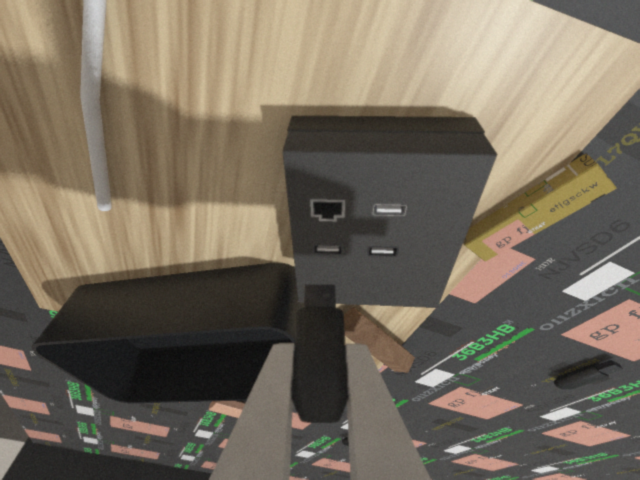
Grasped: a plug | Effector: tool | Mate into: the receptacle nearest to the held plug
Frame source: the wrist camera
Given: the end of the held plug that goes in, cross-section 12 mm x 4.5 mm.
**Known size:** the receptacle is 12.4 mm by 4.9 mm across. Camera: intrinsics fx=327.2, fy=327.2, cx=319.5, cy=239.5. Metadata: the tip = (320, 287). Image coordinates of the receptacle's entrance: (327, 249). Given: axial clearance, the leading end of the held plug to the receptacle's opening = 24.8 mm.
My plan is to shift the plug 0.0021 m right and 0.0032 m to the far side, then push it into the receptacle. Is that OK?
No. Swing the plug's rear end 4° left, pivoting on its tip. Then make that move, and guide it straight in.

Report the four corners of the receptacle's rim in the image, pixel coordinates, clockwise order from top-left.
(314, 245), (341, 246), (341, 253), (314, 252)

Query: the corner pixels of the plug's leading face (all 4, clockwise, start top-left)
(304, 283), (335, 283), (334, 291), (305, 291)

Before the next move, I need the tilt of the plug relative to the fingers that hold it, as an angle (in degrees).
0°

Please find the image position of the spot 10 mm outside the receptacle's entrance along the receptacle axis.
(326, 265)

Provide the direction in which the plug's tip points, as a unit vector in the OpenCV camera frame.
[0.00, -0.69, 0.73]

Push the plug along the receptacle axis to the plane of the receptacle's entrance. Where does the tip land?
(323, 244)

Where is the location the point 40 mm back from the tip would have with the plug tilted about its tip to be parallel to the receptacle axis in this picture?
(311, 389)

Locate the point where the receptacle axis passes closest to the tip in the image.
(324, 292)
